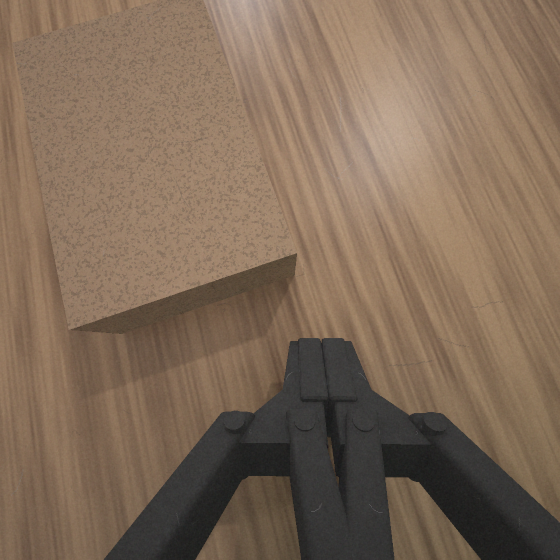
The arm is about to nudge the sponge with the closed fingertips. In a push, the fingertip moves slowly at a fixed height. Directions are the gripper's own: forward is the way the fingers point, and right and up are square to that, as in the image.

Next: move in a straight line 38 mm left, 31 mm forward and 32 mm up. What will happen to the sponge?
It slides along with almost no turn.

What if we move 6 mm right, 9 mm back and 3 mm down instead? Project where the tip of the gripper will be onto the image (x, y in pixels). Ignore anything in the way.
(342, 389)

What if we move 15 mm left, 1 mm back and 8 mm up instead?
(270, 340)

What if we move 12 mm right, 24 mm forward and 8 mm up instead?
(348, 290)
